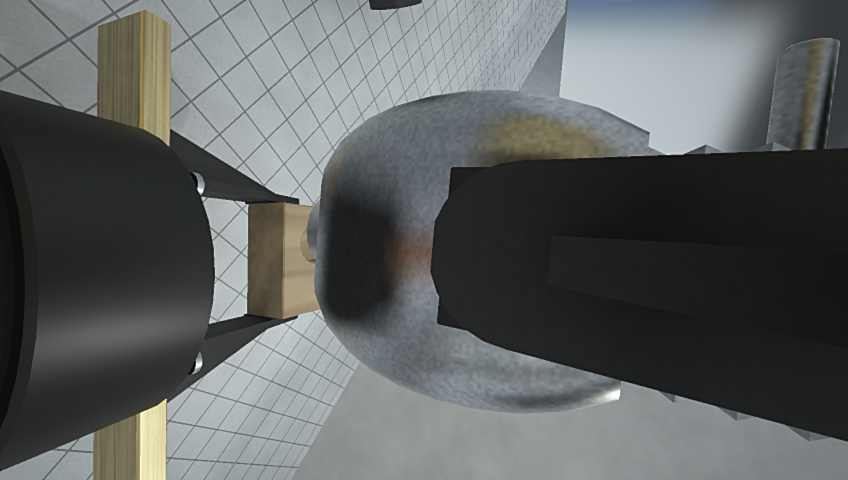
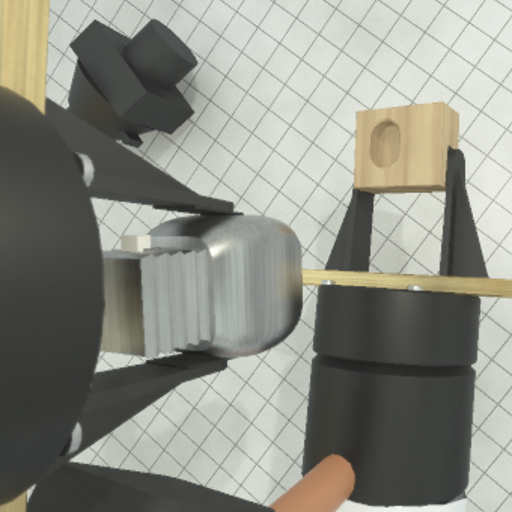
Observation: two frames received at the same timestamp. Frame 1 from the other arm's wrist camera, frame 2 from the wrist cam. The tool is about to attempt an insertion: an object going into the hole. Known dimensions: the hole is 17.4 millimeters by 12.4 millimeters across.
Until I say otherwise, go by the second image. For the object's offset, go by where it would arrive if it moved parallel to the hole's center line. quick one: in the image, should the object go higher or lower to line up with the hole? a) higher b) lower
a
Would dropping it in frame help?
No
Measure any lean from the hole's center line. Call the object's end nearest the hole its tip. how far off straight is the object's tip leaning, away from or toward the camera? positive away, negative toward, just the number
+6°
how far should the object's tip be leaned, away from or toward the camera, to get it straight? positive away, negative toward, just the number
-6°
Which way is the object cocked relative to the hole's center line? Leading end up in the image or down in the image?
Up
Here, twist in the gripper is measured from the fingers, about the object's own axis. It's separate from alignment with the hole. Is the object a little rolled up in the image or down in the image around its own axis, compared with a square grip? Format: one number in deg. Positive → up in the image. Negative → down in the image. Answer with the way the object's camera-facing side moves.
0
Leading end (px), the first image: x=348, y=230
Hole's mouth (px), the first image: x=320, y=243
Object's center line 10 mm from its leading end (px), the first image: x=398, y=236
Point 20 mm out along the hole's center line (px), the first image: x=368, y=244
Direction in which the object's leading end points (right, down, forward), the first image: [-0.85, -0.10, 0.52]
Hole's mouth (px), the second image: x=383, y=144
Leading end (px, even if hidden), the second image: x=283, y=272
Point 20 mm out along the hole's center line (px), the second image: x=354, y=130
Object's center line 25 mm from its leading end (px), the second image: x=221, y=284
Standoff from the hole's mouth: 49.1 mm
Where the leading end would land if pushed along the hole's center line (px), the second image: x=371, y=272
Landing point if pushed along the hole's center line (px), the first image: x=170, y=230
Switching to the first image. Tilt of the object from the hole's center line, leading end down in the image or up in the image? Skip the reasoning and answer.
Up
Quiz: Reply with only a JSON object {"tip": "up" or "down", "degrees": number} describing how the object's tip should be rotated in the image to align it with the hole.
{"tip": "down", "degrees": 5}
